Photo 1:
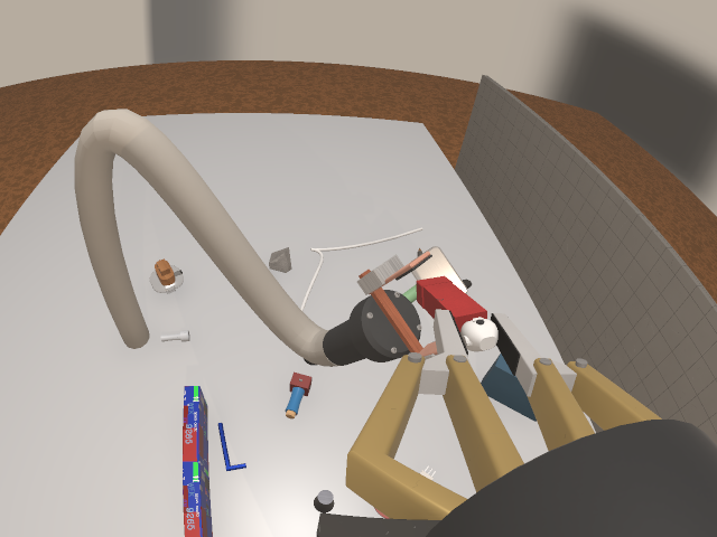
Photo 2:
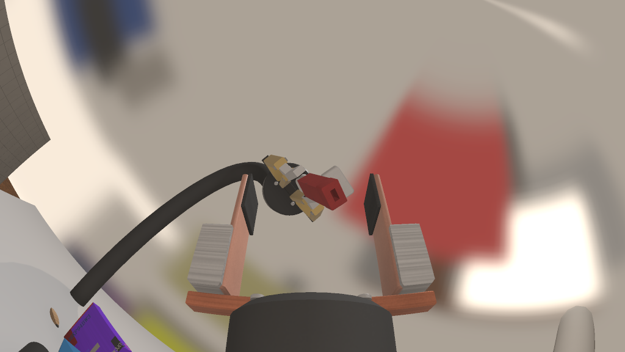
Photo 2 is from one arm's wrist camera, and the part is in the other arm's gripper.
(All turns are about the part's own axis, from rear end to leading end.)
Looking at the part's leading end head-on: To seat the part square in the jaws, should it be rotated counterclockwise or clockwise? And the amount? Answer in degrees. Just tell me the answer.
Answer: counterclockwise, 10°
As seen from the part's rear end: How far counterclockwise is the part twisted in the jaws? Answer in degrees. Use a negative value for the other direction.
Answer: 10
